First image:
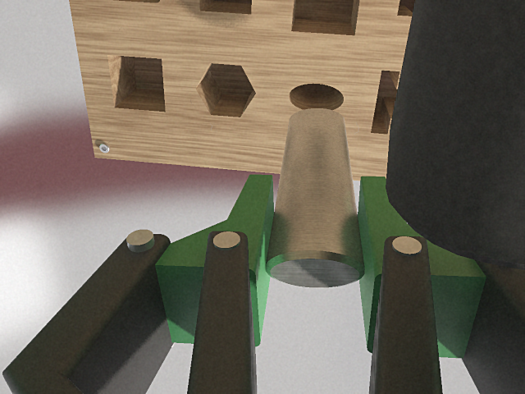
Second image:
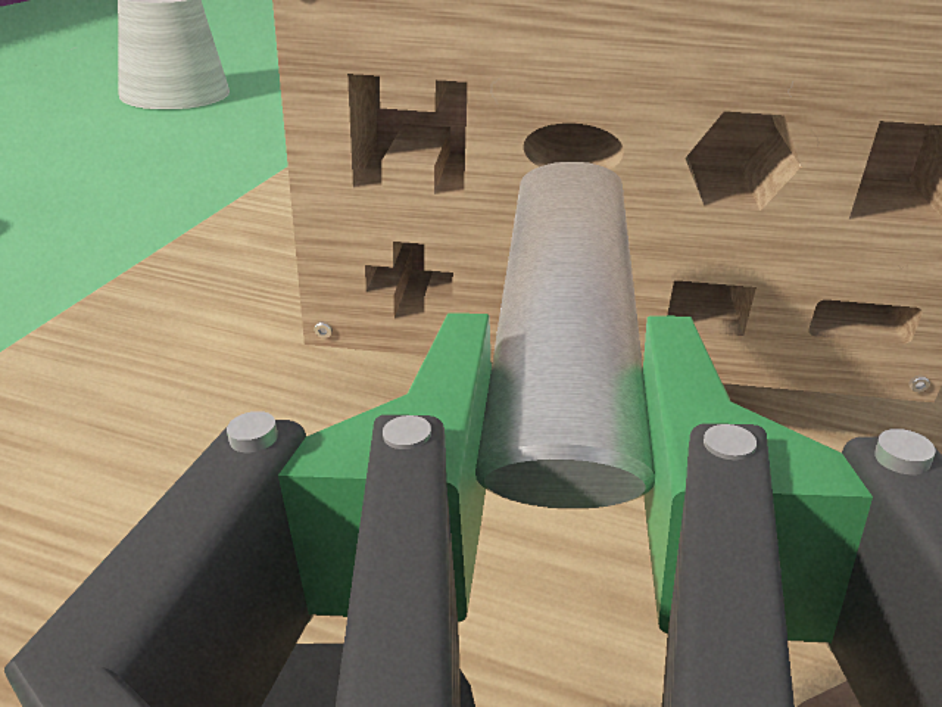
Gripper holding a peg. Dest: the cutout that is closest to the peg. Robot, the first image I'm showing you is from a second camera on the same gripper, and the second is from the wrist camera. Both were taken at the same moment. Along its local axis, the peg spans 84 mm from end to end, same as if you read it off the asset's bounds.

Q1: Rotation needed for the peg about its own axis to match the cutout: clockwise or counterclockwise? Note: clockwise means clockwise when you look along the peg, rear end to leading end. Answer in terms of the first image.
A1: Clockwise
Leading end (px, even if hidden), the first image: (316,119)
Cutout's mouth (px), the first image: (316,98)
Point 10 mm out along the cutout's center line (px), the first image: (316,106)
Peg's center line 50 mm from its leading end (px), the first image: (315,188)
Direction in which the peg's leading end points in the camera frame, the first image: [0.10, -0.50, 0.86]
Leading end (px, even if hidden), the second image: (570,183)
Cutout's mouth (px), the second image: (573,149)
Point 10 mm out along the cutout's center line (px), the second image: (572,166)
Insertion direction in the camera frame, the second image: [0.10, -0.54, 0.83]
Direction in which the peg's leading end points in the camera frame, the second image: [0.10, -0.55, 0.83]
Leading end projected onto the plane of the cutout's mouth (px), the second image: (571,145)
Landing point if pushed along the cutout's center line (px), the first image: (317,100)
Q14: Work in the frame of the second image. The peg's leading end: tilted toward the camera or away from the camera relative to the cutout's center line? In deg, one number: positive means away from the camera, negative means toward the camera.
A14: -1
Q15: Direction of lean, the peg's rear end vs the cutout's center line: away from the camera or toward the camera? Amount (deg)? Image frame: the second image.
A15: Away, 1°
